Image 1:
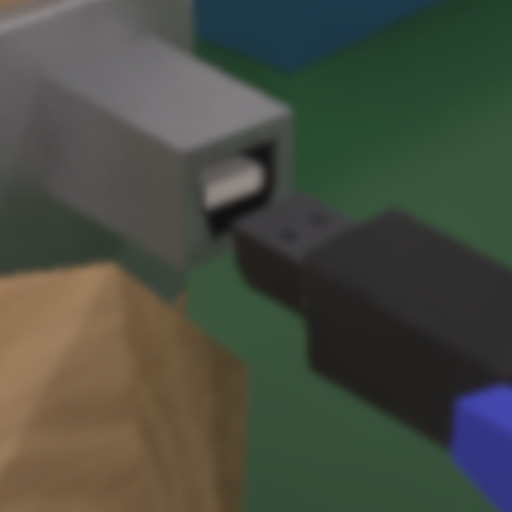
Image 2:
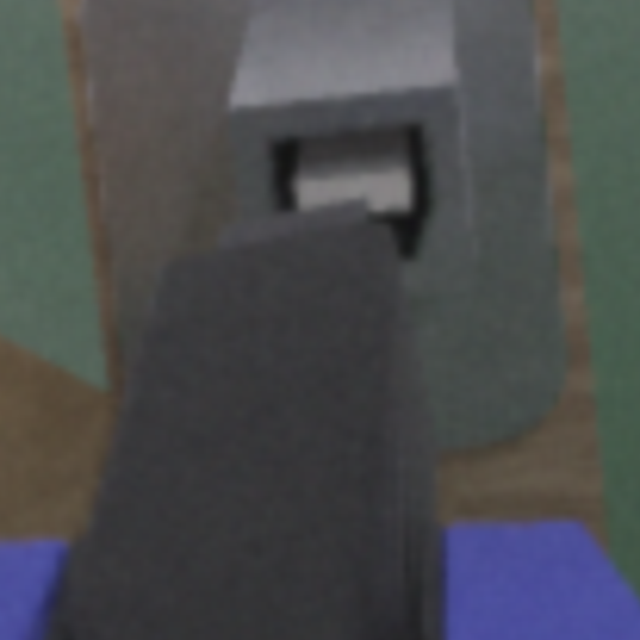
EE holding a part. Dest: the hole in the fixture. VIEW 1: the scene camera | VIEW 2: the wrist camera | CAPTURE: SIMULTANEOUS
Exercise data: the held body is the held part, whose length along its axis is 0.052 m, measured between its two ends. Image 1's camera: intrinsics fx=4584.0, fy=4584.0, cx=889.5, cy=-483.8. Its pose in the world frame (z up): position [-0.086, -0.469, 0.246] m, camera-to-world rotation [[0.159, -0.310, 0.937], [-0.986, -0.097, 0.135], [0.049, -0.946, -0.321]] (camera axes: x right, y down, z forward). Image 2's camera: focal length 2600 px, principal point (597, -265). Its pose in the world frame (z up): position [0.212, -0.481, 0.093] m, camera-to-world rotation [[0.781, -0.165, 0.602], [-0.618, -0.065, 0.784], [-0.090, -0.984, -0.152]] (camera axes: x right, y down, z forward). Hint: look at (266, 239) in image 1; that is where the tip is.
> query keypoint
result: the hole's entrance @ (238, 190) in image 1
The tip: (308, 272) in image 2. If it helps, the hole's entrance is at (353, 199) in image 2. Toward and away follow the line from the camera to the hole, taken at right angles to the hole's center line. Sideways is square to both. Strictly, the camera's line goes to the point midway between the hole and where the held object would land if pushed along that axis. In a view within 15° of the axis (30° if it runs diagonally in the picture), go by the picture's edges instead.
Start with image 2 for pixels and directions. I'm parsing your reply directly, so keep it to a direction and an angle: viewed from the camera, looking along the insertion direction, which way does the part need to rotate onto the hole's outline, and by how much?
clockwise 6°
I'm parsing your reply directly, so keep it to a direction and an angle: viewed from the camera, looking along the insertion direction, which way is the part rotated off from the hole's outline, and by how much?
counterclockwise 6°
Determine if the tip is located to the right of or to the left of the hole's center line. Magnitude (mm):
left, 2.1 mm
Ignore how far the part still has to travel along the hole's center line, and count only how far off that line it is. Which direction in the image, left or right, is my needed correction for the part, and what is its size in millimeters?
Right, 2.1 mm
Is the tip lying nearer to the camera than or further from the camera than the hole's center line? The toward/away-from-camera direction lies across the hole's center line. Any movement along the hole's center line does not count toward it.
further
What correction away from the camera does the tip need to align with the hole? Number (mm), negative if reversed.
-1.9
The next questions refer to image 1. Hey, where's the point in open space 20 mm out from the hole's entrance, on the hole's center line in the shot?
(378, 267)
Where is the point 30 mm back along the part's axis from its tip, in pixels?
(483, 361)
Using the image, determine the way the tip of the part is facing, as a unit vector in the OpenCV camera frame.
[-0.72, -0.26, 0.64]
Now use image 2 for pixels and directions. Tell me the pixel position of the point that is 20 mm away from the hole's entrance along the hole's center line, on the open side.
(343, 329)
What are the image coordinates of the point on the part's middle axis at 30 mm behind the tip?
(279, 515)
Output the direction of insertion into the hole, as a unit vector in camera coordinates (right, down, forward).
[-0.07, -0.15, 0.99]
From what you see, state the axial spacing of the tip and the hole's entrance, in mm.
7.2 mm
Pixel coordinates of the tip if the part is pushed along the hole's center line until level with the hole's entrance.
(313, 228)
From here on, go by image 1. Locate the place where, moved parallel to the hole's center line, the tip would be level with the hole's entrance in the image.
(217, 212)
